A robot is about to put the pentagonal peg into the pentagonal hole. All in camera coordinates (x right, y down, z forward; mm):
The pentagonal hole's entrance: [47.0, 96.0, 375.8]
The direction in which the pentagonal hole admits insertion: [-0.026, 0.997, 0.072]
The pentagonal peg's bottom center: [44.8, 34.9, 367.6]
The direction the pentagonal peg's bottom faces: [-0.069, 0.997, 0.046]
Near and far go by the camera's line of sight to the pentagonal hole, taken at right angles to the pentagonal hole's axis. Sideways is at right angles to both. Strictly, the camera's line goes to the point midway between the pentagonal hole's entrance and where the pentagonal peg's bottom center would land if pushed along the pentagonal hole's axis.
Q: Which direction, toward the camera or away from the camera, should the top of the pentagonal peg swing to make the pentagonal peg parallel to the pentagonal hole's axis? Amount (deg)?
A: 2° toward

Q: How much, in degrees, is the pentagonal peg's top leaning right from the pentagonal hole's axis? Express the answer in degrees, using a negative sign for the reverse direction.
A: 2

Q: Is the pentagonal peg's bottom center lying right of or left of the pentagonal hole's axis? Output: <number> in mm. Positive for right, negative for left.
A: -3.3

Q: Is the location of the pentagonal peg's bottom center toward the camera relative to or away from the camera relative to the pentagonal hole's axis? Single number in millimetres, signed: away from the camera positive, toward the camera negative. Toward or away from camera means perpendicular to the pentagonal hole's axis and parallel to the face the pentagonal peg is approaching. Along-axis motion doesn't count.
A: -4.2
